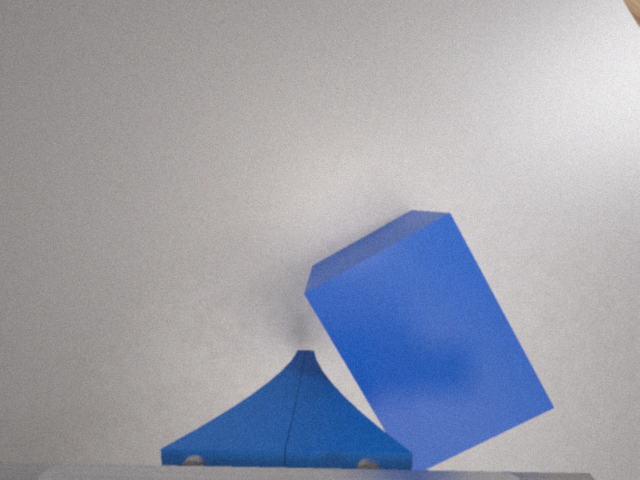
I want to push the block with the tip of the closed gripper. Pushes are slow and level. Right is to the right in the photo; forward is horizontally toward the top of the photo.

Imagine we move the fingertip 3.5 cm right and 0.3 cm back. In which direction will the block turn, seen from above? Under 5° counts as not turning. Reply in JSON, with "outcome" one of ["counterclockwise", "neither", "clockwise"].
{"outcome": "counterclockwise"}
